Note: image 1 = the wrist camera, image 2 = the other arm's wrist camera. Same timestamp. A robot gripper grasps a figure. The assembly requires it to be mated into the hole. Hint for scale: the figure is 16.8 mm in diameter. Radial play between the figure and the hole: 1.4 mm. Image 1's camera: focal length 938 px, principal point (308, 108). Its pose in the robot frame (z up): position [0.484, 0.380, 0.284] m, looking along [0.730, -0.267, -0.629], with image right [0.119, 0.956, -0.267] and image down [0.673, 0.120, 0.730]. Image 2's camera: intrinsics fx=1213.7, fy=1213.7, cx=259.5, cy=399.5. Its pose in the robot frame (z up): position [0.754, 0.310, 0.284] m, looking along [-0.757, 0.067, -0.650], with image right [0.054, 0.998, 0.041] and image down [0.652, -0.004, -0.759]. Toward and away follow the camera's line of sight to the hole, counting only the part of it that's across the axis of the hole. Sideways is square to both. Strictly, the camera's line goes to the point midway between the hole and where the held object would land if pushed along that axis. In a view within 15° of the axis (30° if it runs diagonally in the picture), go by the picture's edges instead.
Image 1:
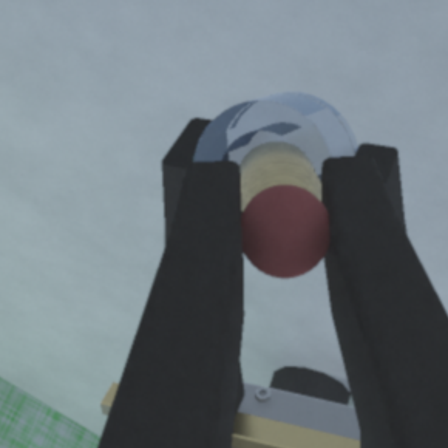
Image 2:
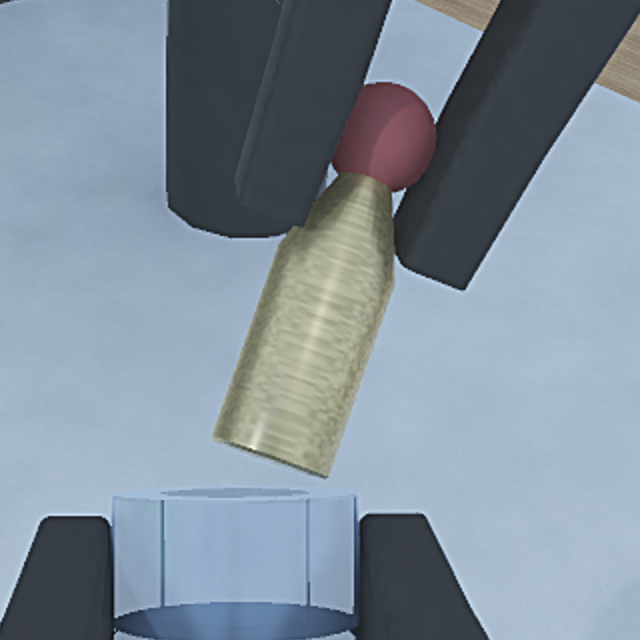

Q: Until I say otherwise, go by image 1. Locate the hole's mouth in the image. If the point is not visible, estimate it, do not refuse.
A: (262, 175)
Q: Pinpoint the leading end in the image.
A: (276, 180)
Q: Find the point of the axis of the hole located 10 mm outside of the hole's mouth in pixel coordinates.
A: (246, 184)
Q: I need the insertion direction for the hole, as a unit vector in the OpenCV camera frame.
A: [0.28, -0.10, 0.95]
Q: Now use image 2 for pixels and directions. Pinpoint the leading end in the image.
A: (268, 460)
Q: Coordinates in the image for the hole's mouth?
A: (234, 492)
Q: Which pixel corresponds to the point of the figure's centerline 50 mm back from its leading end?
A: (389, 113)
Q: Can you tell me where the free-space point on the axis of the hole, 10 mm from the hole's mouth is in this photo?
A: (234, 417)
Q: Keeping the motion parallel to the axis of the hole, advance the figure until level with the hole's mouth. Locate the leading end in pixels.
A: (268, 492)
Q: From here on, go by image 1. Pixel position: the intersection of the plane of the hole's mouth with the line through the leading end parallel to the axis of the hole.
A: (282, 176)
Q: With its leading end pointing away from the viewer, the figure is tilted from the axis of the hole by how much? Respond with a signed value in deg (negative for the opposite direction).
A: +18
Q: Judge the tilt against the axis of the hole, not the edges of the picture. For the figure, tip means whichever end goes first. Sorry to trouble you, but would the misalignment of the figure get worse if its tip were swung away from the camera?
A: Yes
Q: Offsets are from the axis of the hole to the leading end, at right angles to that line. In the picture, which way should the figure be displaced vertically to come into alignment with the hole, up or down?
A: Up
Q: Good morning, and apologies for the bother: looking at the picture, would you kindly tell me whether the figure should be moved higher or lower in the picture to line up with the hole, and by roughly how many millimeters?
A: Higher, by 2.2 mm
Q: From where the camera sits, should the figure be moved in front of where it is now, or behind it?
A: behind
